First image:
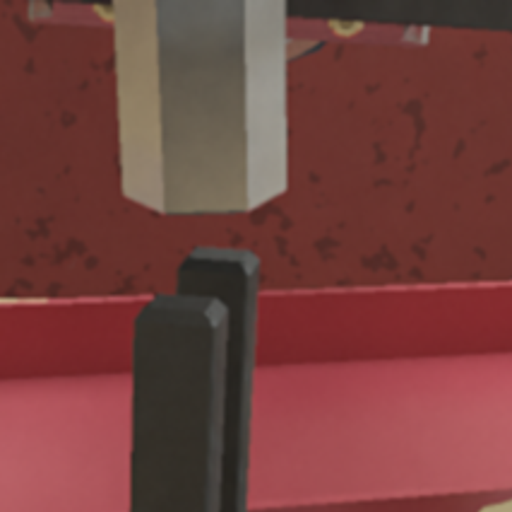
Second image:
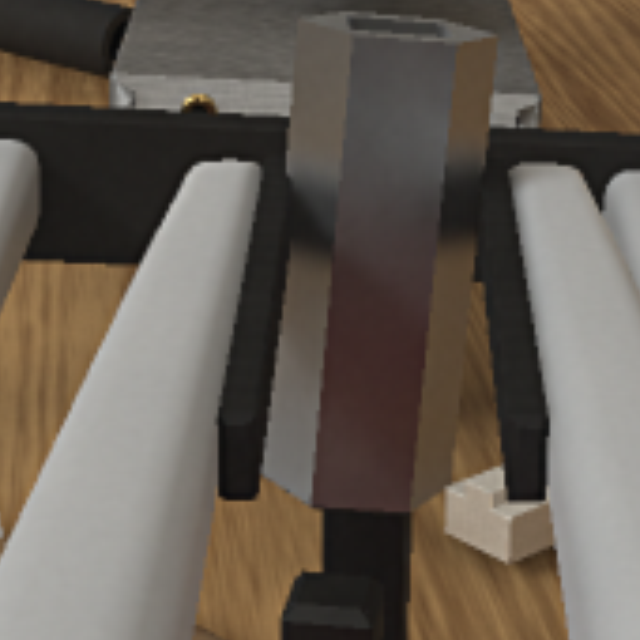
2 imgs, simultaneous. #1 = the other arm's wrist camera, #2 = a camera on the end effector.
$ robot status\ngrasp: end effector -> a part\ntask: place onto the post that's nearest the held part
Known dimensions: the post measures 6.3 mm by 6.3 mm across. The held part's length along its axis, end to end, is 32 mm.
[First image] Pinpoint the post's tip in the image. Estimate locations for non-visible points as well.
[219, 253]

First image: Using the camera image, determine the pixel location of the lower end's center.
[204, 195]

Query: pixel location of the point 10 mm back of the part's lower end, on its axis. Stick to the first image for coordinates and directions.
[201, 69]

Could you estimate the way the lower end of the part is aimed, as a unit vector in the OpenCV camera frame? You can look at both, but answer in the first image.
[0.03, 0.88, 0.47]

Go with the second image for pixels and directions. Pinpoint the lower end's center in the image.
[355, 483]

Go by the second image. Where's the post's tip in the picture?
[333, 590]

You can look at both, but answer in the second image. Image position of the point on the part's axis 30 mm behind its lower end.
[396, 54]

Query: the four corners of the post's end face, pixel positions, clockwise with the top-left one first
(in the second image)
[302, 568], [377, 575], [367, 612], [289, 605]

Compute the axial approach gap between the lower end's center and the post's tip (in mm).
6 mm

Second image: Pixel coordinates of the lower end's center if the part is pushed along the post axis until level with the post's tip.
[353, 557]

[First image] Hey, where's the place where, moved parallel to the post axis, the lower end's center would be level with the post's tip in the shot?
[202, 265]

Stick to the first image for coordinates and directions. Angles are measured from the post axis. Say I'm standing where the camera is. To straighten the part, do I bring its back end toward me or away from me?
Away

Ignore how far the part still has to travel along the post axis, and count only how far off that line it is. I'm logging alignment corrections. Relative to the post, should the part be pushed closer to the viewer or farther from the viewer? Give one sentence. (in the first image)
It should be pushed farther from the viewer.

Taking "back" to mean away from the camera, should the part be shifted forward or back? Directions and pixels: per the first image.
back

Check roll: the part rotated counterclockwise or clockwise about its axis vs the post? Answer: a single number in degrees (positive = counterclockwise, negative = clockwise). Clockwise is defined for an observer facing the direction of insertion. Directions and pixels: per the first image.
+11

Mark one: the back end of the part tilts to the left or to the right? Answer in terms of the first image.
left

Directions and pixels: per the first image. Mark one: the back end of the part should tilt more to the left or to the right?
right
